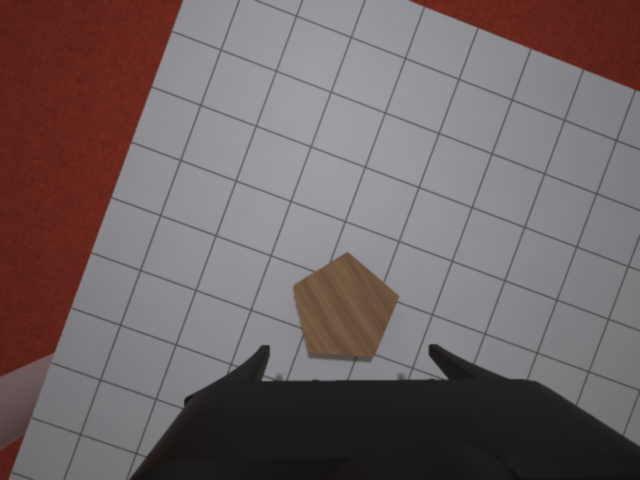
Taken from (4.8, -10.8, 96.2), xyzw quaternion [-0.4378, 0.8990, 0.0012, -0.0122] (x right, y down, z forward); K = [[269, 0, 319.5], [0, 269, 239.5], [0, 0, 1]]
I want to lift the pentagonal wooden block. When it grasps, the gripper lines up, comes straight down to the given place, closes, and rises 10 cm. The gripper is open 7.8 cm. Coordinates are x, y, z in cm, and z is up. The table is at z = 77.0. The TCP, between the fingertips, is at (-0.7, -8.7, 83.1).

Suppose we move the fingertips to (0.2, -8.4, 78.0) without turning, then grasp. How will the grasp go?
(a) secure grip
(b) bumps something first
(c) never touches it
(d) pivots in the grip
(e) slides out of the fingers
b

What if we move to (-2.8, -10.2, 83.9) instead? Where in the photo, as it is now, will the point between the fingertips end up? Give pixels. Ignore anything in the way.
(404, 374)

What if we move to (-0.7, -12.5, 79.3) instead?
(388, 288)

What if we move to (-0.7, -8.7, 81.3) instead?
(345, 336)
